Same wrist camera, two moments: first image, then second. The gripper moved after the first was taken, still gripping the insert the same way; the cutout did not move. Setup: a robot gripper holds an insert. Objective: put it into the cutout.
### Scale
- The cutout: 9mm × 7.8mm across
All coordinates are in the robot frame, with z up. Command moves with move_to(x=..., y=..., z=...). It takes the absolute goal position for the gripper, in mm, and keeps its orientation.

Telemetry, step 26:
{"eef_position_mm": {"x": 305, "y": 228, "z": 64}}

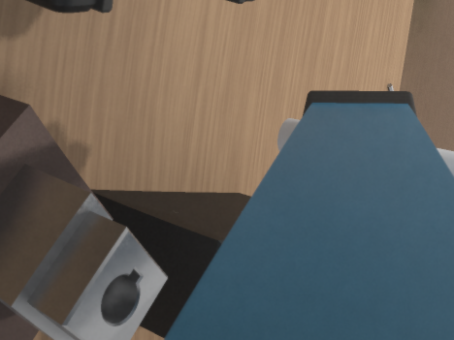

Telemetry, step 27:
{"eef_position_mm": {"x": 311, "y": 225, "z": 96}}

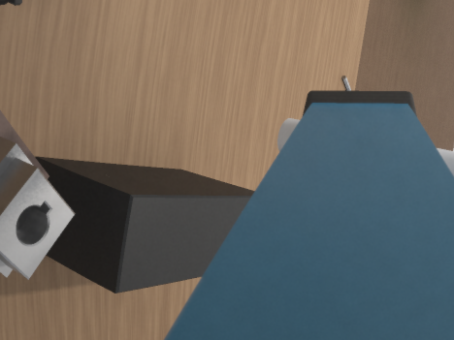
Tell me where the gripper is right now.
{"x": 311, "y": 225, "z": 96}
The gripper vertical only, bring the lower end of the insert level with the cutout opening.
move_to(x=311, y=225, z=63)
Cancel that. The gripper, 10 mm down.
move_to(x=311, y=225, z=86)
